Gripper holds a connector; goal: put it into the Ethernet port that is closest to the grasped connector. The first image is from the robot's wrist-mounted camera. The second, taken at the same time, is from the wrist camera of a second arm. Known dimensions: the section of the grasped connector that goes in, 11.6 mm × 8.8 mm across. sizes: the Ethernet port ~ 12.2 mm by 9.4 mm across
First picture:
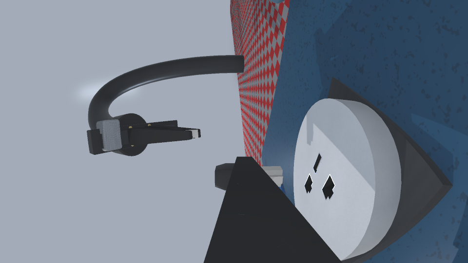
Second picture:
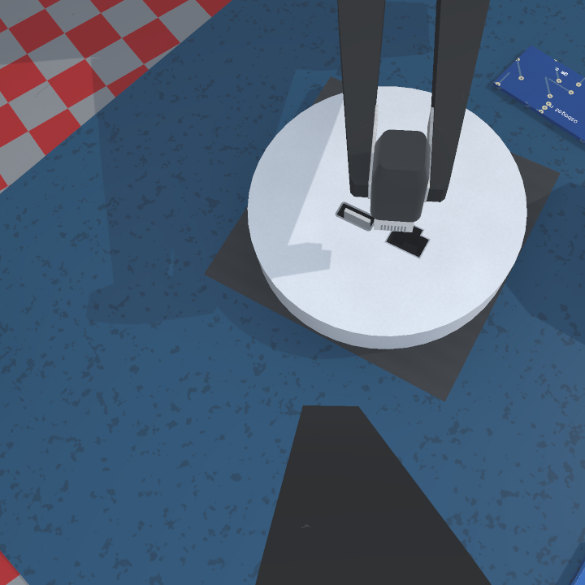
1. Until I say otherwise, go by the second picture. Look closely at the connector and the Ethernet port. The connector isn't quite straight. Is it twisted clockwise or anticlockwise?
anticlockwise
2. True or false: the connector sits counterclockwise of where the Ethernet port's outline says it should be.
True.
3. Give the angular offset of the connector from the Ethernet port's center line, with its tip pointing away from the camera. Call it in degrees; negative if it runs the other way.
0
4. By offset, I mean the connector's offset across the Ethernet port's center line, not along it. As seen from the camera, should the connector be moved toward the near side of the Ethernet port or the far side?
far
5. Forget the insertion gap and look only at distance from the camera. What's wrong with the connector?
Too close to the camera.
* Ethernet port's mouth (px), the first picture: (308, 184)
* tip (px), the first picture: (280, 176)
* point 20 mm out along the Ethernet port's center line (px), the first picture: (279, 185)
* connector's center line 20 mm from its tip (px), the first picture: (249, 176)
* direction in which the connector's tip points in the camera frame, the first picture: [1.00, 0.01, 0.00]
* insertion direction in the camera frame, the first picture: [1.00, 0.01, 0.00]
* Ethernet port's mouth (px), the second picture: (407, 240)
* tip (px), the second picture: (393, 221)
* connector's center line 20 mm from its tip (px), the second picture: (397, 190)
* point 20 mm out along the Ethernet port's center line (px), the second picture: (412, 214)
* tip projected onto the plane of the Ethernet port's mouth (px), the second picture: (390, 246)
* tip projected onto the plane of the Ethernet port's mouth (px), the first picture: (308, 175)
